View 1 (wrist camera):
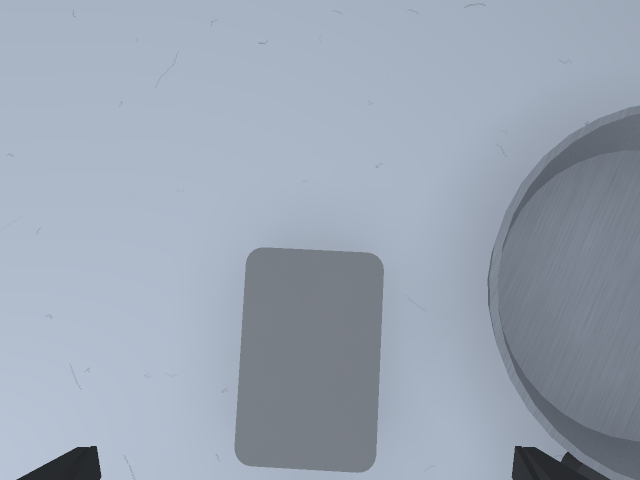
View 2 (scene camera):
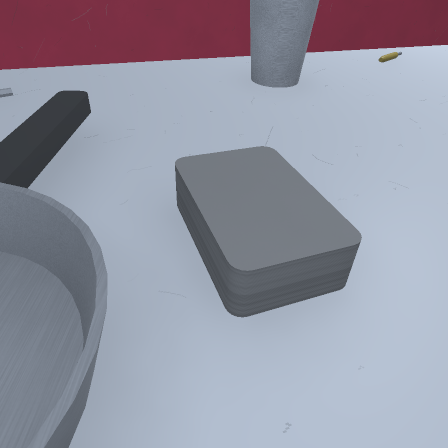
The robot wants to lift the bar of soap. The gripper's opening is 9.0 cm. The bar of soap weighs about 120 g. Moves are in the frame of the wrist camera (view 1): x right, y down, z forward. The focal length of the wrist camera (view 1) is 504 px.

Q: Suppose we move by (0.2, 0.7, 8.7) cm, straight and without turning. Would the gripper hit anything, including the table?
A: No

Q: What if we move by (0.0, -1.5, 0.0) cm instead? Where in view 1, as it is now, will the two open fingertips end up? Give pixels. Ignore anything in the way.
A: (99, 394) and (512, 393)

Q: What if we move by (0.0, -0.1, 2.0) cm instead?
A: (133, 423) and (483, 423)
